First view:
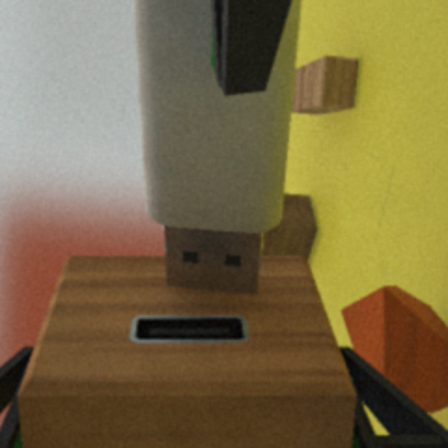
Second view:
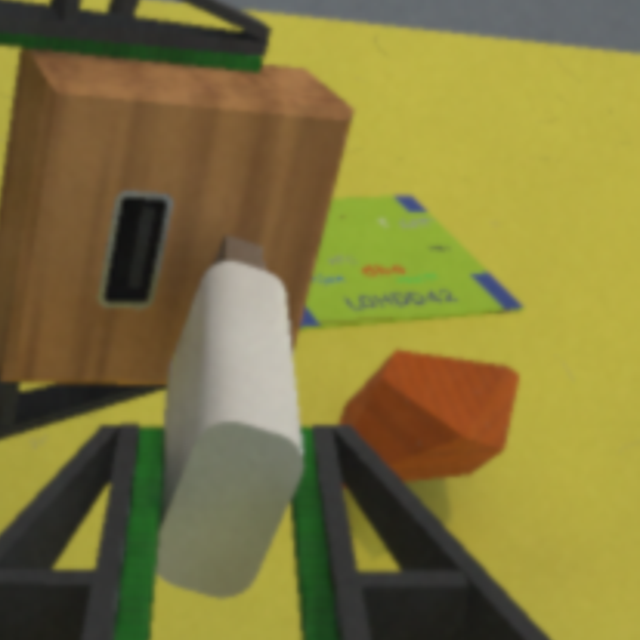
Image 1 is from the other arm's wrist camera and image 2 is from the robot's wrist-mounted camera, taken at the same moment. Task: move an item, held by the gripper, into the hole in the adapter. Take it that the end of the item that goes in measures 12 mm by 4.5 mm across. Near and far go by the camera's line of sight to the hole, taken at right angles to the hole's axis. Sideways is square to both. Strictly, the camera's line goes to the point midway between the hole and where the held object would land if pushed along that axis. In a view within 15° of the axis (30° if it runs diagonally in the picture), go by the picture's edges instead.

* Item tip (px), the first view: (213, 279)
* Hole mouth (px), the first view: (189, 328)
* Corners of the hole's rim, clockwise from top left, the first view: (137, 318), (241, 318), (244, 339), (134, 340)
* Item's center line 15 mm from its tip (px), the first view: (214, 188)
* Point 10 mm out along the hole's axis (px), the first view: (189, 251)
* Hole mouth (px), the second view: (135, 251)
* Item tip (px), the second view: (225, 286)
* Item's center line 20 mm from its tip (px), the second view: (226, 369)
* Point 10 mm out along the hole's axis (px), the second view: (159, 292)
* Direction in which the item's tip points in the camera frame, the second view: [0.02, -0.38, 0.92]
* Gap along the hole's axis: 1.2 mm
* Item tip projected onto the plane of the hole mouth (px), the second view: (222, 281)
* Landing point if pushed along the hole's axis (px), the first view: (213, 287)
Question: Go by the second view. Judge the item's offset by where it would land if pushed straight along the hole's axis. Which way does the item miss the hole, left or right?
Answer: right
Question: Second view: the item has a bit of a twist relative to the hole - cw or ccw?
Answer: cw
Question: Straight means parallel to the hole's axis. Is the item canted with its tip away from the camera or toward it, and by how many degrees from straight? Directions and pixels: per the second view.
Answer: Tip away from the camera, 12°
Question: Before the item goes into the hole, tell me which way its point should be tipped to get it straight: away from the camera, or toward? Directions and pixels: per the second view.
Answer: Toward
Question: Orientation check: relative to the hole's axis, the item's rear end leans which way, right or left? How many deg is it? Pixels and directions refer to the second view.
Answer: 14° left
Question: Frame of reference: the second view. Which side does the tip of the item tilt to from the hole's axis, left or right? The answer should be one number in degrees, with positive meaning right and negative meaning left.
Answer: 14
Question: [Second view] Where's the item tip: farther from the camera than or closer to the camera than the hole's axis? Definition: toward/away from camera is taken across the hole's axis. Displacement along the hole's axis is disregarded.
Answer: Farther
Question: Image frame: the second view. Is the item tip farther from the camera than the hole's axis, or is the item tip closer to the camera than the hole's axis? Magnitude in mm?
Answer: 9.4 mm farther
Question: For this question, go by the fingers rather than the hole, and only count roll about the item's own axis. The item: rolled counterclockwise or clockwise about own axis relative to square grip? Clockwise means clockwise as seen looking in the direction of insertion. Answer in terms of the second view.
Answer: Clockwise
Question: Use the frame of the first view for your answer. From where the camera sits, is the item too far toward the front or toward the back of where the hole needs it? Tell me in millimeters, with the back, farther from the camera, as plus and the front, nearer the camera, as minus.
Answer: +11.0 mm
